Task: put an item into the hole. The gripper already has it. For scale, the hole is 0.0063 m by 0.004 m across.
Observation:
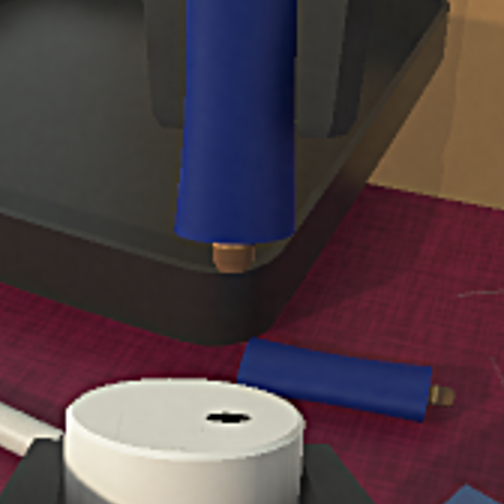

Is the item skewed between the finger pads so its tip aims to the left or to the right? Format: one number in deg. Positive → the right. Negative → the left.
-6

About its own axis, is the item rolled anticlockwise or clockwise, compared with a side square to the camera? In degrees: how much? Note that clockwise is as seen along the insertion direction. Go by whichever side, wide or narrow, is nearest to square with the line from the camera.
Unclear from this view: probably between 8° clockwise and 25° anticlockwise. A closer look or another angle would help.

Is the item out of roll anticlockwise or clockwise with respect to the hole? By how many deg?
Unclear from this view: probably between 5° clockwise and 28° anticlockwise. A closer look or another angle would help.

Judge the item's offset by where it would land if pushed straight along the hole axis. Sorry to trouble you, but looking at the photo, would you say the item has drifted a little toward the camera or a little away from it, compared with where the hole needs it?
toward

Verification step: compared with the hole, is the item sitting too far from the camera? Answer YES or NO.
NO

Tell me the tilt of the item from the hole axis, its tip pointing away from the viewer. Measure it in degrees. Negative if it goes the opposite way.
13

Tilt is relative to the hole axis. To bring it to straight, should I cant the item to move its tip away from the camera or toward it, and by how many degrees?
Tip toward the camera, 13°

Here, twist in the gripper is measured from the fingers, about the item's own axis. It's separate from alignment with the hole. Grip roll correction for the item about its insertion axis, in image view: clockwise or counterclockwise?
clockwise

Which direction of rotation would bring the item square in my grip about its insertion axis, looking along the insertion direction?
Clockwise
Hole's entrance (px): (228, 417)
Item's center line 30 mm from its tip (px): (243, 47)
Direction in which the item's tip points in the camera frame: [-0.02, 0.98, 0.20]
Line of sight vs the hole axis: 71°

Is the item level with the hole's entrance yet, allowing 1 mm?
No
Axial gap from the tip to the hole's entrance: 21.9 mm
